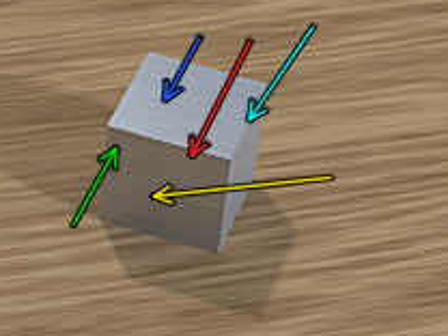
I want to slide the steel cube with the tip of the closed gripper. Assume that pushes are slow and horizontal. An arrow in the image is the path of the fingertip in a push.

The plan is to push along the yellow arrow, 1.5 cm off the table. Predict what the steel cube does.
It slides, and turns clockwise by about 40° (seen from above).
